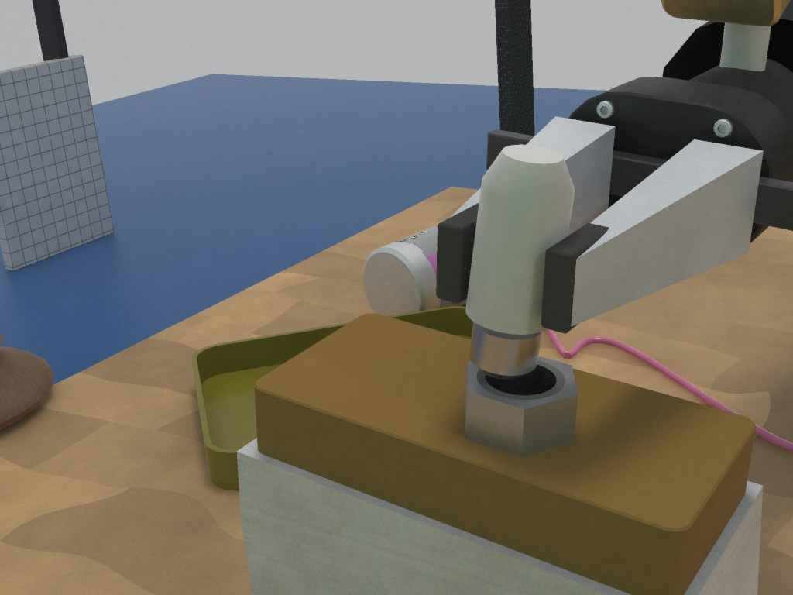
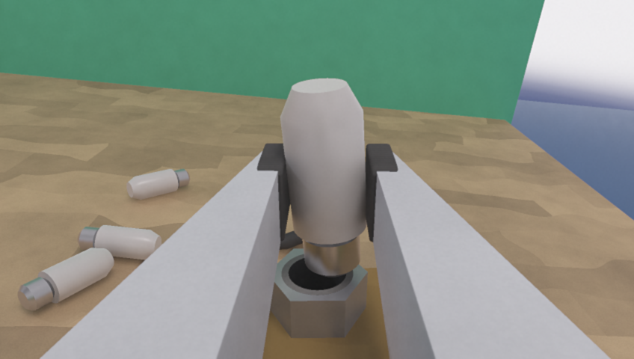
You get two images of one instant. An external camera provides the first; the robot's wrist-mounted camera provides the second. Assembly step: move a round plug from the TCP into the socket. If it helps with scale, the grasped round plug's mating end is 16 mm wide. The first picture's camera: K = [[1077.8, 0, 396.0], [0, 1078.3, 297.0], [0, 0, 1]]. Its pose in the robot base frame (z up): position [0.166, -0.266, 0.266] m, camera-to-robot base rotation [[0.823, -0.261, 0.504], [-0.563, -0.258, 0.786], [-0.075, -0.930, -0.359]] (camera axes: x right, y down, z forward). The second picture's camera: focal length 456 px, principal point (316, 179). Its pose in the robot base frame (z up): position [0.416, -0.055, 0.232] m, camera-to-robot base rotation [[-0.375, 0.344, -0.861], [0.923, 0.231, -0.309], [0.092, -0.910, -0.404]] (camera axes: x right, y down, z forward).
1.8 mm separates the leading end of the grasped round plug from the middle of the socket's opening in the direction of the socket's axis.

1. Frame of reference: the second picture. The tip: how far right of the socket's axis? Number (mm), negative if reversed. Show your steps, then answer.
Tip at (333, 264), socket at (317, 272)
Gap along the axis ≈ 1.8 mm
Pushed straight in, it lands at (333, 270)
Its miss has a component of 15.8 px right
Scale that way ≈ 3.47 px/mm
Offset = 15.8 / 3.47 = 4.6 mm
=> 4.6
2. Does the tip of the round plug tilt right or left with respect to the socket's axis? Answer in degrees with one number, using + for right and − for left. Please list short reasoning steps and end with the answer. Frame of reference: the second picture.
Tip at (333, 264)
50 mm back along its center line: (320, 94)
If it were straight, that would be at (335, 92)
The difference has a component of 15.6 px left
At about 4.15 px/mm, that's 15.6 / 4.15 = 3.8 mm
Its rear end leans asin(3.8 / 50) = 4° that way, so its tip points right
=> 4
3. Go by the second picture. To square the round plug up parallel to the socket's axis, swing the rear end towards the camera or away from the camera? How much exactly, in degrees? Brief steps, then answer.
Tip at (333, 264)
50 mm back along its center line: (320, 94)
If it were straight, that would be at (335, 92)
The difference has a component of 1.7 px towards the camera
At about 0.97 px/mm, that's 1.7 / 0.97 = 1.8 mm
Its rear end leans asin(1.8 / 50) = 2° that way, so its tip points away from the camera
=> 2° away
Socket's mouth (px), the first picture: (520, 378)
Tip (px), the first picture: (501, 367)
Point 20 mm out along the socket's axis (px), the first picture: (525, 300)
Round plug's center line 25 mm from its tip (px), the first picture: (515, 270)
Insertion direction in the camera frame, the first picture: [0.00, 0.91, 0.41]
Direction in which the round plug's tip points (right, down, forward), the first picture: [-0.09, 0.90, 0.42]
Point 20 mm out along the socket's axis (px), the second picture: (317, 210)
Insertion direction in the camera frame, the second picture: [0.00, 0.91, 0.41]
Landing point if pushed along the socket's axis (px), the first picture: (501, 374)
